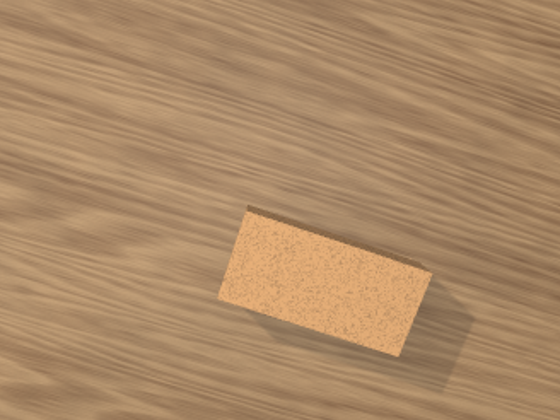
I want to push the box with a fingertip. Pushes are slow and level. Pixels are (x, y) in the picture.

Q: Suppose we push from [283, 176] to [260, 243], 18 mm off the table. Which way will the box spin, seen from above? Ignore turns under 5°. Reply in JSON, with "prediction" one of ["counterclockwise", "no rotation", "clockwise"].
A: {"prediction": "counterclockwise"}
